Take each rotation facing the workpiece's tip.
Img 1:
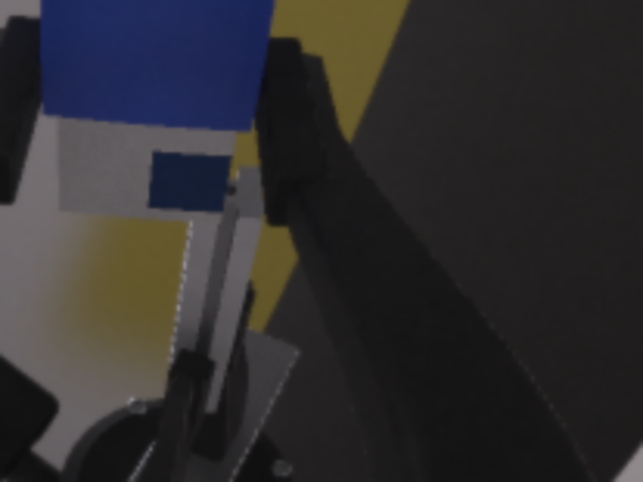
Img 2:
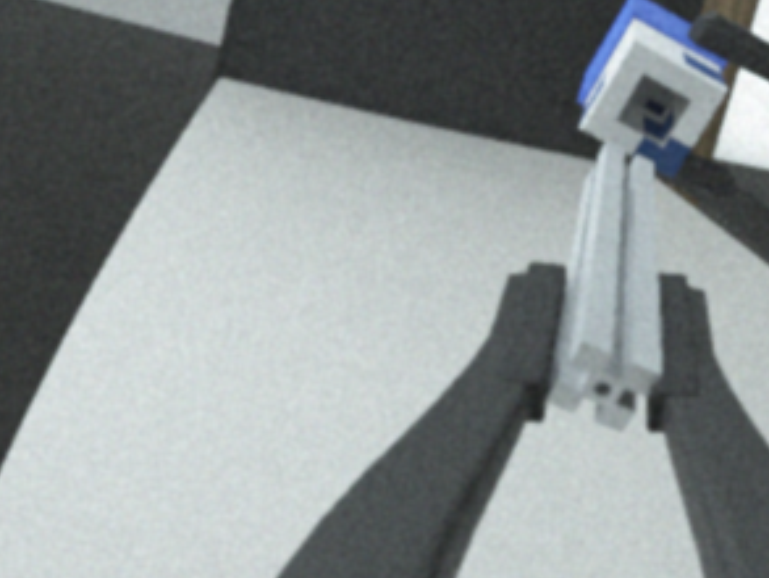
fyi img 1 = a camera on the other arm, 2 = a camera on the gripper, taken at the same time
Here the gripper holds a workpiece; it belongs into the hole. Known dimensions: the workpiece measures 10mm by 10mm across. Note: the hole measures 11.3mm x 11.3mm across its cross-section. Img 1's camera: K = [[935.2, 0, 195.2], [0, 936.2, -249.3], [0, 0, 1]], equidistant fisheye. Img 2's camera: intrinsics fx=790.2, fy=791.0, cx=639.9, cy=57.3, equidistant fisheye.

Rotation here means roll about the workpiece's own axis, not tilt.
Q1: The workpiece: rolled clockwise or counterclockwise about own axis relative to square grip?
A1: Counterclockwise
